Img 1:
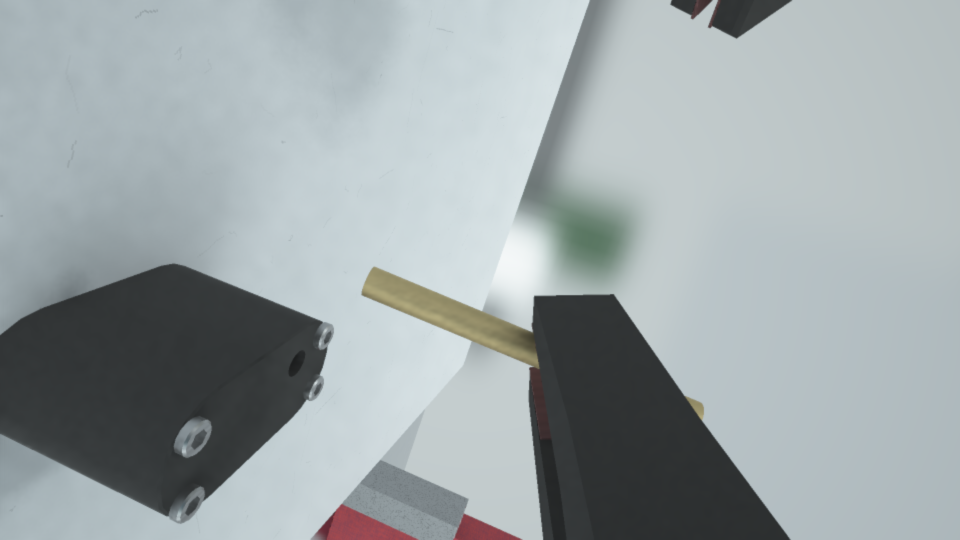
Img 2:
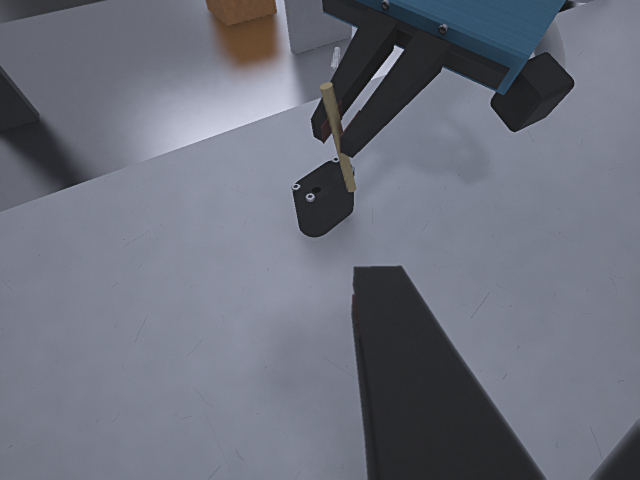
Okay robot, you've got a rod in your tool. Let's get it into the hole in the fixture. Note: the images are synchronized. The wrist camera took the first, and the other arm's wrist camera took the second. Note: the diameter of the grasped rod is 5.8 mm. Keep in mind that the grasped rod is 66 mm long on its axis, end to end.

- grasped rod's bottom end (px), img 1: [368, 280]
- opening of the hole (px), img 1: [297, 363]
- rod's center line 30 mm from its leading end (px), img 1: [518, 343]
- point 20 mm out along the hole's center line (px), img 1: [379, 398]
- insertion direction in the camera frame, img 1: [-0.93, -0.34, 0.16]
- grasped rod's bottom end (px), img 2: [351, 188]
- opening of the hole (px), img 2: [316, 189]
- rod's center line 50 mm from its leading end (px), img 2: [333, 116]
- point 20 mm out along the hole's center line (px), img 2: [313, 166]
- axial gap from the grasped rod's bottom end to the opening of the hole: 14.1 mm
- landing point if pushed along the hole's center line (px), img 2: [351, 205]
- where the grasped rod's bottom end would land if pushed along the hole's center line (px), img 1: [301, 255]
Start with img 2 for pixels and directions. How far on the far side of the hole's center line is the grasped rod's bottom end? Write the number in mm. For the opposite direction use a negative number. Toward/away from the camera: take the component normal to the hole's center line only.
-16.4
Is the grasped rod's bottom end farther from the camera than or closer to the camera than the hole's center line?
closer
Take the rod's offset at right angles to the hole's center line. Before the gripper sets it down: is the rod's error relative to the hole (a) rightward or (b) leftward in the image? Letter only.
a
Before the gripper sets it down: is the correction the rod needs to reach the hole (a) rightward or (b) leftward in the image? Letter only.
b
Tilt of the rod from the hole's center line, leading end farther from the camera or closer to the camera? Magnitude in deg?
farther, 1°
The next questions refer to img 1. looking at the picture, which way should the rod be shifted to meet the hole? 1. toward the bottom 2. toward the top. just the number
1
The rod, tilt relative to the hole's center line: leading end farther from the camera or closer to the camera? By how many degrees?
closer, 11°
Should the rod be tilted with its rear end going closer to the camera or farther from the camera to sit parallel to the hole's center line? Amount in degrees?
closer, 11°
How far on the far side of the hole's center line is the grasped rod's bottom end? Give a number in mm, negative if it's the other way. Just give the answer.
-19.6
